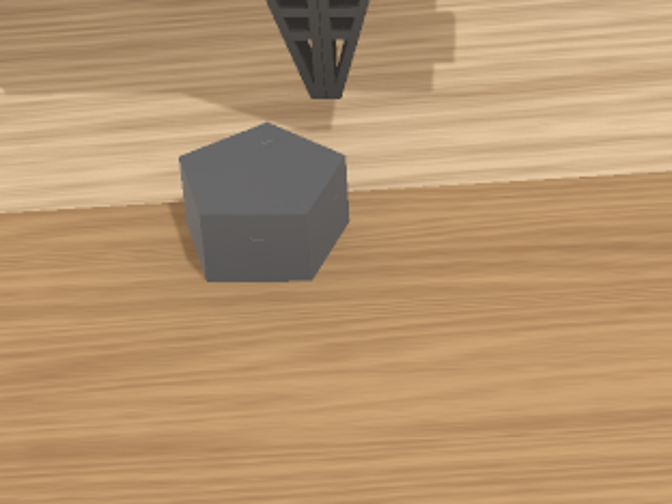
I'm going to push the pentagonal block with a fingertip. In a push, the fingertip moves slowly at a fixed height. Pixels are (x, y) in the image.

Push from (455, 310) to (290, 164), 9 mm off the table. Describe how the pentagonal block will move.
It slides, and turns counterclockwise by about 45° (seen from above).
